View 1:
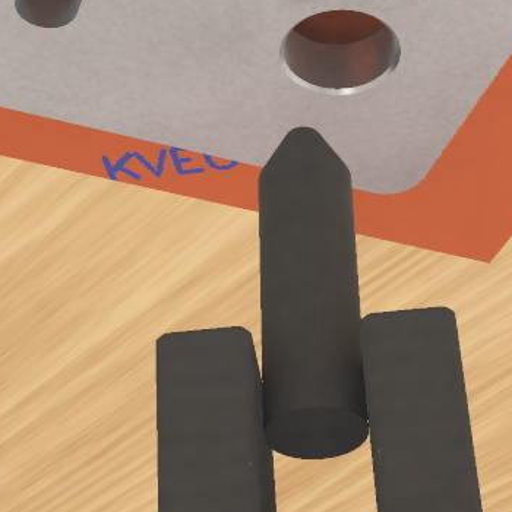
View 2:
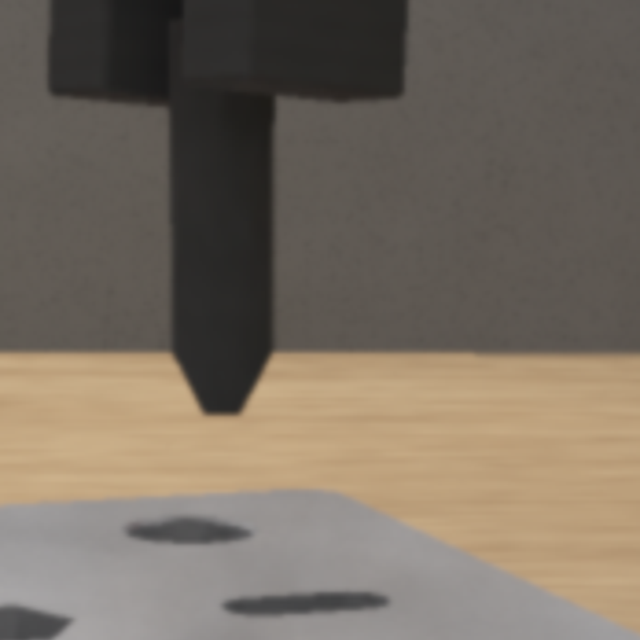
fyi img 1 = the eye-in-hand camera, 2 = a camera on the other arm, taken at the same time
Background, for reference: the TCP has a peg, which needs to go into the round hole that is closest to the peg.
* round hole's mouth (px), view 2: (190, 529)
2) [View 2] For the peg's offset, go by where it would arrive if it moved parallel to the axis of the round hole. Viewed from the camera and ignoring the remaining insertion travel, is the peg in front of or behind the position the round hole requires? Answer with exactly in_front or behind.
in_front
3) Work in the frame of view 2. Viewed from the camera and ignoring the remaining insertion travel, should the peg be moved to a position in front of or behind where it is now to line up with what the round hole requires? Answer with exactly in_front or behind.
behind
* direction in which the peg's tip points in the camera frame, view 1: [-0.05, -0.80, 0.60]
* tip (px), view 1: (303, 138)
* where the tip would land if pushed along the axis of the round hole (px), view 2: (220, 536)
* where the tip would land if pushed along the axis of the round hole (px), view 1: (301, 56)
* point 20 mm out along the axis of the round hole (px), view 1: (346, 202)
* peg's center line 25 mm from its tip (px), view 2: (222, 128)
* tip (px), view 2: (222, 413)
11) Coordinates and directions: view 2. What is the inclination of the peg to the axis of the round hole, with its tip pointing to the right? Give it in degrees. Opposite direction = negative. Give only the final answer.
1
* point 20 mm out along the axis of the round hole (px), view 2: (192, 314)
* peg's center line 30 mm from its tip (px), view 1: (314, 393)
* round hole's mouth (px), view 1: (339, 53)
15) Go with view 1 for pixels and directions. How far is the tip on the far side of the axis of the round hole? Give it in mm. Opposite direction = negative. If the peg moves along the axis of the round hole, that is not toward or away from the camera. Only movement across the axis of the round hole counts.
0.2
